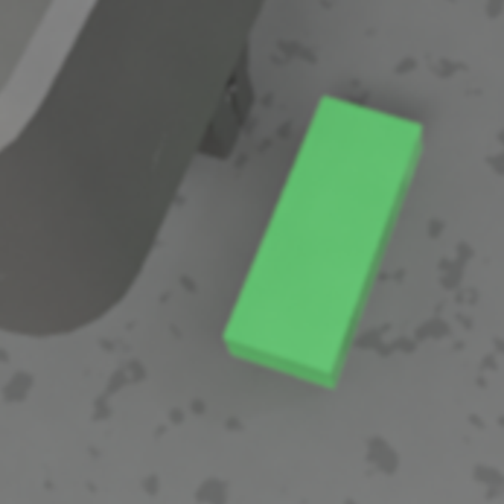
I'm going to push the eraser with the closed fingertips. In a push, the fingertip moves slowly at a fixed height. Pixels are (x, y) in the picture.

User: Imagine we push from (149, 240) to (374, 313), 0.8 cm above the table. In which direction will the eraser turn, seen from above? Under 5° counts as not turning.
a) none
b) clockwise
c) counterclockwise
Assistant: c
